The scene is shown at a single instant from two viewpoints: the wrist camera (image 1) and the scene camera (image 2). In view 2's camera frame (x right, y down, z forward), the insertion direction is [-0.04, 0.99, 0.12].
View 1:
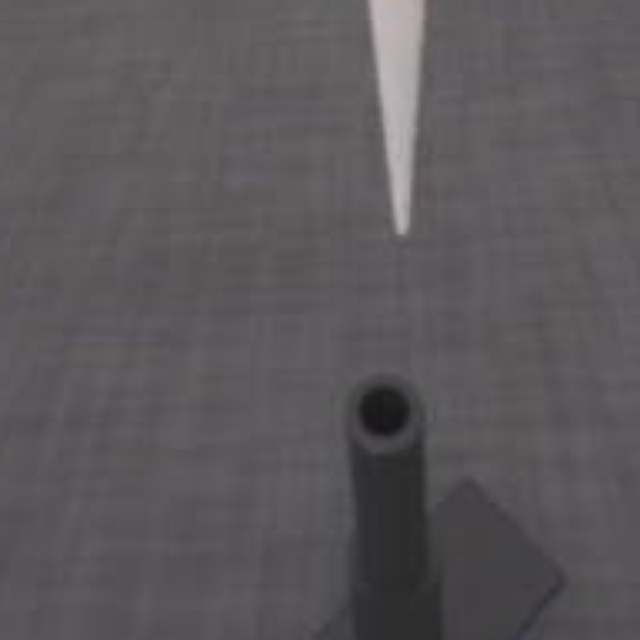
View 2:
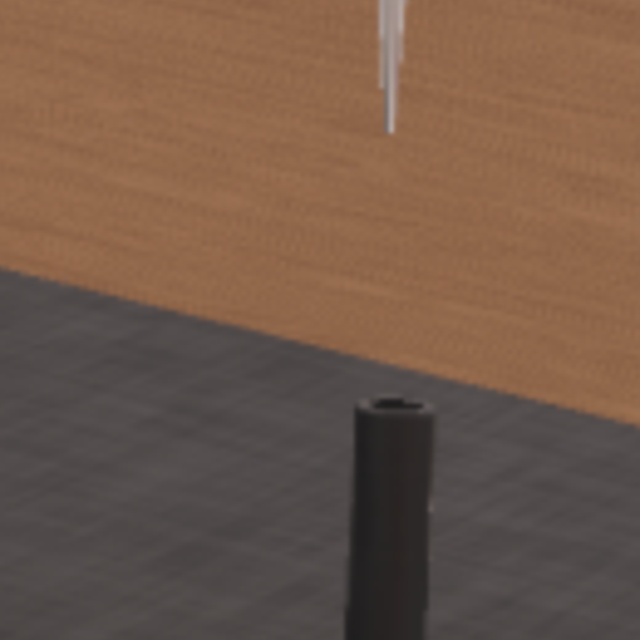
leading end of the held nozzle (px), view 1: (402, 229)
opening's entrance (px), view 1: (384, 411)
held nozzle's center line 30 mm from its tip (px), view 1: (397, 33)
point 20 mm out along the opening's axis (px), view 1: (378, 320)
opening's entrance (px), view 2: (396, 405)
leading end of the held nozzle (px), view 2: (389, 132)
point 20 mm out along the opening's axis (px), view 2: (403, 265)
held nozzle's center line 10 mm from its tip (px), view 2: (390, 61)
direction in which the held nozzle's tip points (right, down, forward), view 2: [-0.02, 0.99, 0.14]
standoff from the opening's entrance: 38.3 mm
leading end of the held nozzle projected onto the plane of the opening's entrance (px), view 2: (376, 400)
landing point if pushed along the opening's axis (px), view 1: (410, 416)

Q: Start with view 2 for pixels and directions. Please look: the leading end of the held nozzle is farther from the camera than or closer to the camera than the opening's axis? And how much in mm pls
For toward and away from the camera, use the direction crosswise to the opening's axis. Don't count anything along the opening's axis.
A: farther, 2.4 mm

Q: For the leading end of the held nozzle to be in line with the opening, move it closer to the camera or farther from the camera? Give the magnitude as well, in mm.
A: closer, 2.4 mm

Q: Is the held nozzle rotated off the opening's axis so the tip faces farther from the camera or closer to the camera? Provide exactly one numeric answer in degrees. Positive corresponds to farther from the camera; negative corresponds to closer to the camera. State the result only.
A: 1

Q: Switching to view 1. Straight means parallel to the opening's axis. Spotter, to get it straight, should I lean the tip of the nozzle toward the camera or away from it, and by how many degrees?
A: Away from the camera, 2°

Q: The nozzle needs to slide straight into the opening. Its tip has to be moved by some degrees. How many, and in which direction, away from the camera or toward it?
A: 2 degrees, away from the camera.
